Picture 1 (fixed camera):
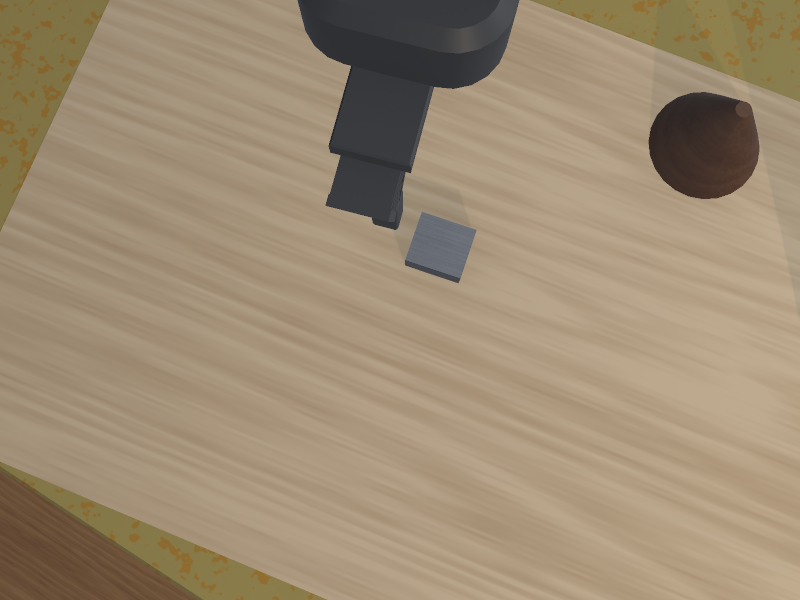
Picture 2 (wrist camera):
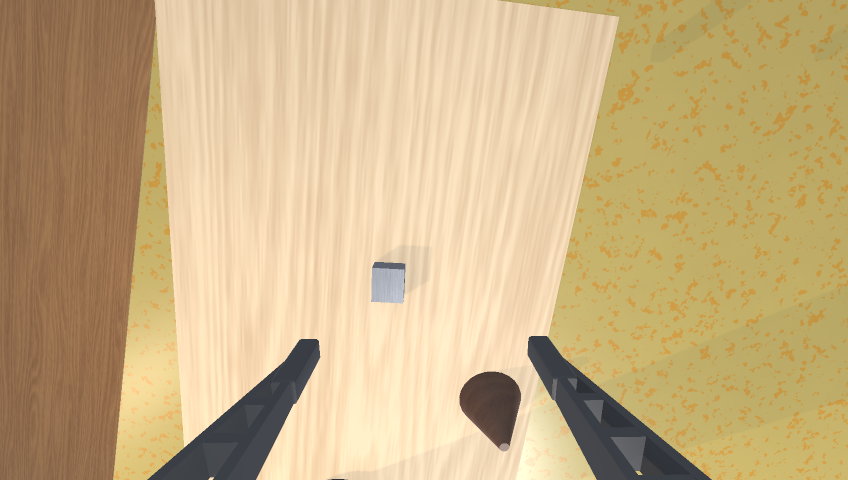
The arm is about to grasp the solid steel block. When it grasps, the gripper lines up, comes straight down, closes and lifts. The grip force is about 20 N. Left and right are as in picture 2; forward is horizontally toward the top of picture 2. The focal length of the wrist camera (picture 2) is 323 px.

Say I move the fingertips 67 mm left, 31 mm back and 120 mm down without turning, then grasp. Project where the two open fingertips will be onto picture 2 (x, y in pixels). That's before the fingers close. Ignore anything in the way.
[284, 298] and [389, 297]

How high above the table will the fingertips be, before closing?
8 mm

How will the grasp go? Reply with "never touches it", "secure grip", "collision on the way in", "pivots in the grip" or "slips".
collision on the way in

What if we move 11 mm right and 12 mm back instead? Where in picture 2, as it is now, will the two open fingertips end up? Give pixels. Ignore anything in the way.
[349, 374] and [552, 371]

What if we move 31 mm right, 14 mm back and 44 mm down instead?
[405, 324] and [557, 322]
